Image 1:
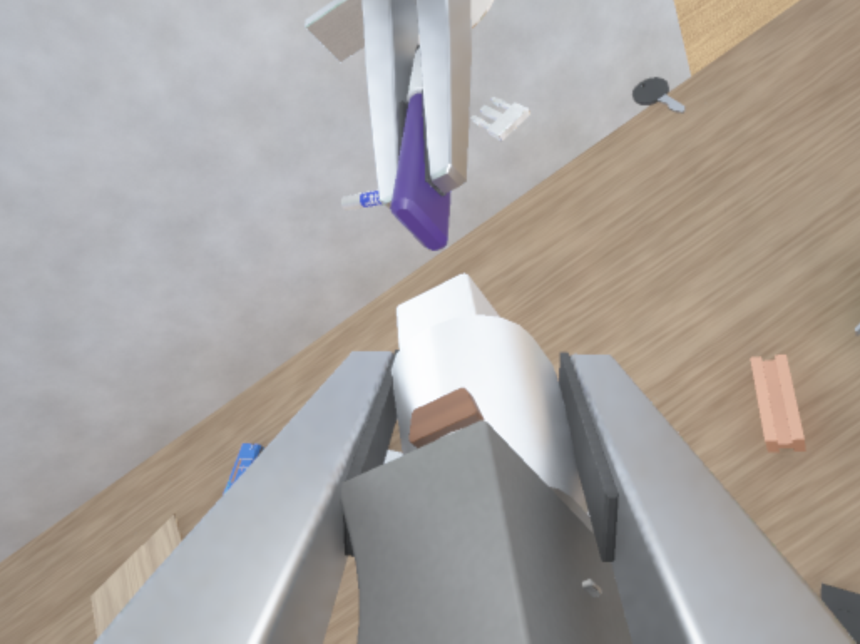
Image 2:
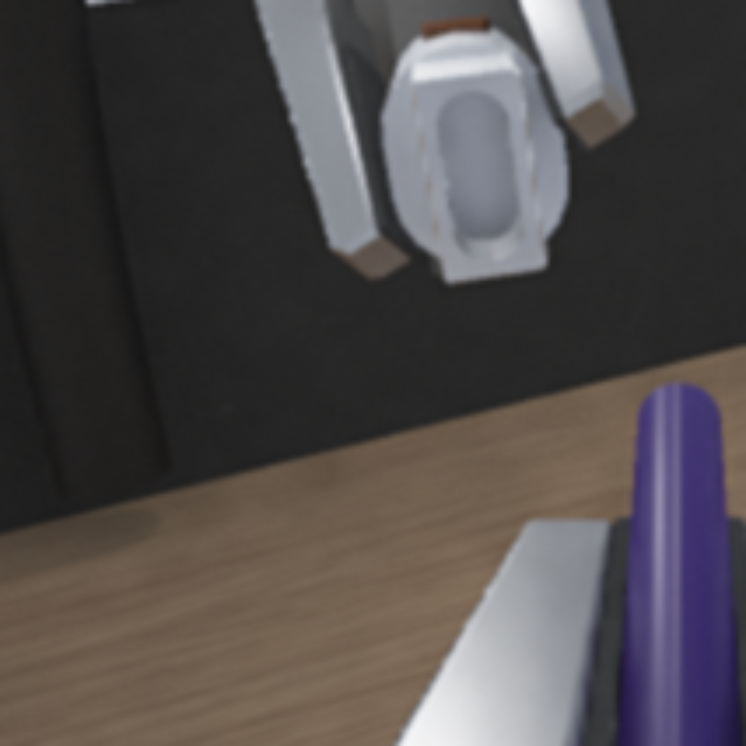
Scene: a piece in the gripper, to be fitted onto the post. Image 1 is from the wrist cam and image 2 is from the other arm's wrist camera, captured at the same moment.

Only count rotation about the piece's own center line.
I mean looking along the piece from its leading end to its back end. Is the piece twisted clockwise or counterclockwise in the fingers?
clockwise
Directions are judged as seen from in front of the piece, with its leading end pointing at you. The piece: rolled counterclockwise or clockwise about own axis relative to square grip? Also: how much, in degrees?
28° clockwise
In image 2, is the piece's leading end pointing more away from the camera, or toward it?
toward
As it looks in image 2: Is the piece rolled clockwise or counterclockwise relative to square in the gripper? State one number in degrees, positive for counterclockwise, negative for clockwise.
-28
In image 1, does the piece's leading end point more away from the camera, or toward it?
away
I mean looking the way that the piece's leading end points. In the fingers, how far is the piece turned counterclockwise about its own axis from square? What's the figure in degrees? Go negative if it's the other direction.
28
